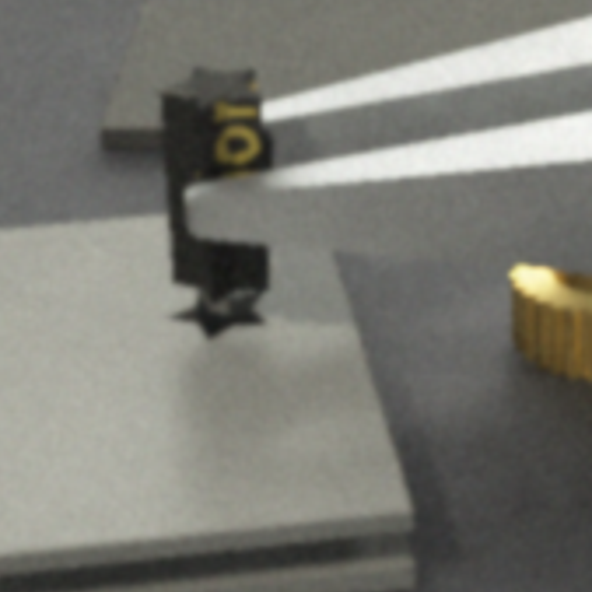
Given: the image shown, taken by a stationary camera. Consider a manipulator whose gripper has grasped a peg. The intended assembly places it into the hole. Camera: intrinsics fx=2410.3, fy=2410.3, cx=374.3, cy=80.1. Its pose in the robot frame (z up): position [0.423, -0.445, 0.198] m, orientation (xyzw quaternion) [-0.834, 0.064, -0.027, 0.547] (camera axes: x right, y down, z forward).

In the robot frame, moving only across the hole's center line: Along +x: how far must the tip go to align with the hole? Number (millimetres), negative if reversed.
-1
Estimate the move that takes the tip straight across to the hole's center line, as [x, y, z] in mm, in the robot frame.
[-0.8, 1.8, 0.0]
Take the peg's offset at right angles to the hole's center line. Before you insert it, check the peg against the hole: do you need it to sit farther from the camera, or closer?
Farther
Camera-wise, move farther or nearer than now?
Farther
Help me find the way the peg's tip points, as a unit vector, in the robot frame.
[0.00, 0.05, -1.00]
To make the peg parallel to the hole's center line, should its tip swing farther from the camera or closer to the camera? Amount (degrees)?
3° closer
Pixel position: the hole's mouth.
x=221, y=312
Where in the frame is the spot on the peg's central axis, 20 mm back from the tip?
x=219, y=168
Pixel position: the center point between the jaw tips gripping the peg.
x=182, y=180
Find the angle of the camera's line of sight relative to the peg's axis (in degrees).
59
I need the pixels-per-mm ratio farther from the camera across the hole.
3.1
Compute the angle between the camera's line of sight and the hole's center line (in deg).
61
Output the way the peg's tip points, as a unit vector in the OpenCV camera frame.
[0.02, 0.90, 0.44]
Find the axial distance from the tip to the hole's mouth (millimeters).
6
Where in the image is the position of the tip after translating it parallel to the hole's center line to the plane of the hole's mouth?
x=227, y=317
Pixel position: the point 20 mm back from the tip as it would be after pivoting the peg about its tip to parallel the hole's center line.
x=218, y=165
